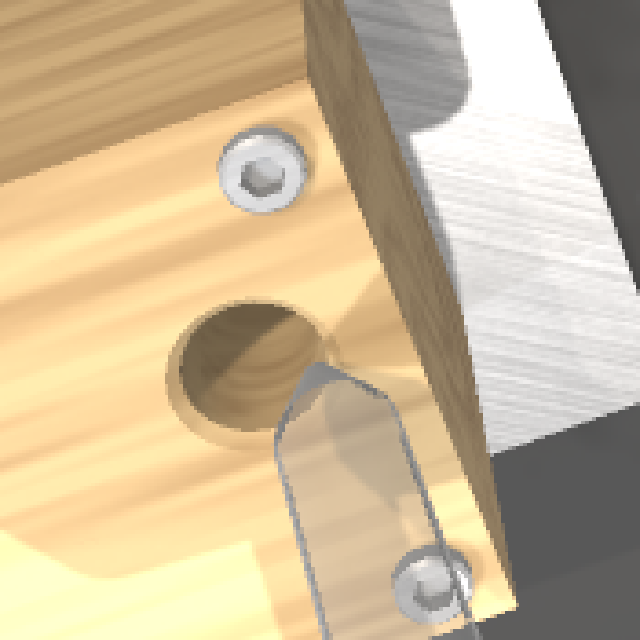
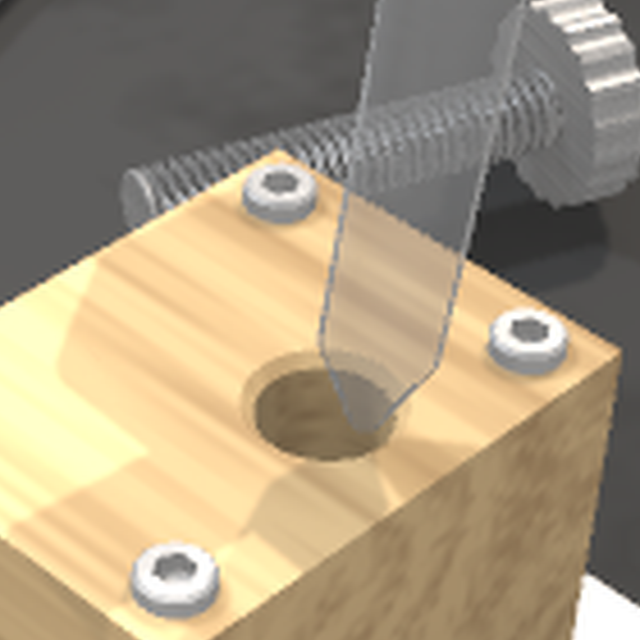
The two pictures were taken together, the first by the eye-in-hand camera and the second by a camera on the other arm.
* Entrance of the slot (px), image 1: (254, 375)
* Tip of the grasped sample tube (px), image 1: (318, 375)
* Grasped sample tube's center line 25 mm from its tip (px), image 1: (382, 579)
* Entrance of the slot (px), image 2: (325, 403)
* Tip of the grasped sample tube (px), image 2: (363, 421)
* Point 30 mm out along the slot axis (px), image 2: (346, 76)
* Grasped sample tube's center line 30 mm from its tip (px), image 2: (427, 119)
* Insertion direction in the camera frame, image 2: [-0.02, 0.69, 0.72]
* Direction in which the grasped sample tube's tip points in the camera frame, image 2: [-0.10, 0.61, 0.79]
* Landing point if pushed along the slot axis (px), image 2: (362, 437)
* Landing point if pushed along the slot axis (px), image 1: (317, 363)

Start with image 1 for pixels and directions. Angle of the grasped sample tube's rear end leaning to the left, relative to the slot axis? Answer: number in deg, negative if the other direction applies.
-7.5

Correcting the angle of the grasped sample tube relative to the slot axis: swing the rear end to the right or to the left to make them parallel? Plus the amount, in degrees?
Left, 7.5°

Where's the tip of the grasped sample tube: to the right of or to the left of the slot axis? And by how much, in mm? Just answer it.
Right, 4.8 mm

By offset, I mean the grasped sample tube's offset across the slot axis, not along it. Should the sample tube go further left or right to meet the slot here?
left

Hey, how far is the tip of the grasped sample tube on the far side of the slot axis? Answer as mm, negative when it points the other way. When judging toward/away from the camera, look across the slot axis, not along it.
-0.6

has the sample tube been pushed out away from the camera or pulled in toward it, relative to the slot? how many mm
pulled in toward the camera, 0.6 mm

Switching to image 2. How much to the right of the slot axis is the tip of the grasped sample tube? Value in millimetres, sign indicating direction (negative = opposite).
3.1

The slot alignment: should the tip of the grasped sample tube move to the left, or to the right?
Left

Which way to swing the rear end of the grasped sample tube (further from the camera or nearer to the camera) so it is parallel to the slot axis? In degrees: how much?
Further, 5.7°

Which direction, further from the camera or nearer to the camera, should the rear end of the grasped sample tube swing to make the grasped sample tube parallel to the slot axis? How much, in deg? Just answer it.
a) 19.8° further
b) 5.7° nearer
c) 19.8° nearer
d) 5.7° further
d

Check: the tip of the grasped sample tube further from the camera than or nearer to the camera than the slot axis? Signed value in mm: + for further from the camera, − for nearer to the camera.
-3.7

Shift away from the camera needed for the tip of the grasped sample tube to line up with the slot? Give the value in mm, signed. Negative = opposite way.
3.7
